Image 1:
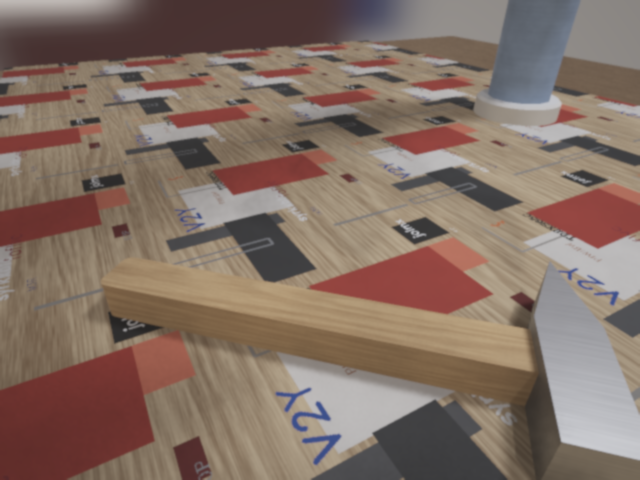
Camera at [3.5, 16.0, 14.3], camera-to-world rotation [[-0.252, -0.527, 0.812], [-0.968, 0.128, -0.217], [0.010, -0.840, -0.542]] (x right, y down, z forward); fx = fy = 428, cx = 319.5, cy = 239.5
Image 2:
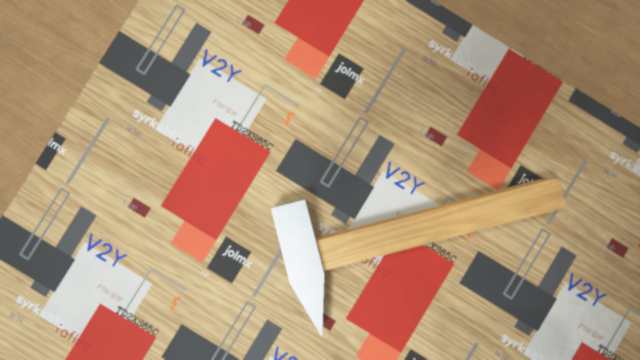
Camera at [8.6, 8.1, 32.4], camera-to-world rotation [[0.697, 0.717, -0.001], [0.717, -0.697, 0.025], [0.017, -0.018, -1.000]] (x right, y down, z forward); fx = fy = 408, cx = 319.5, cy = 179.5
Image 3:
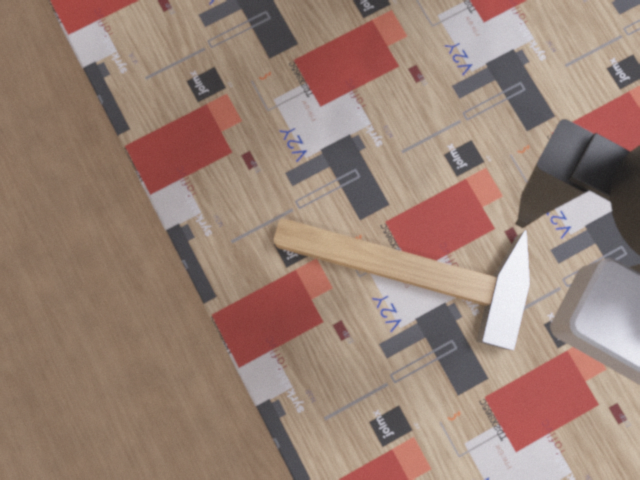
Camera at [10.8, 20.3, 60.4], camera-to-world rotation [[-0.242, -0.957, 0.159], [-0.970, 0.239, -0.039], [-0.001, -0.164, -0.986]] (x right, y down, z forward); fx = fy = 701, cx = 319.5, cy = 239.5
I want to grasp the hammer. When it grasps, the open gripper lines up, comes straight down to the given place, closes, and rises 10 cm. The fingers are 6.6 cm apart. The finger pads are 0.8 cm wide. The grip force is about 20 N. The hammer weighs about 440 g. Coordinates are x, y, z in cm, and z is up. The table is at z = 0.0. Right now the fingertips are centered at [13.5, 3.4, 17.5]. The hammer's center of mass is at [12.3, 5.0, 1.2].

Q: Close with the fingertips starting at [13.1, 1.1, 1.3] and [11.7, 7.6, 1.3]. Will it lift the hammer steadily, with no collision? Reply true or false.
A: true
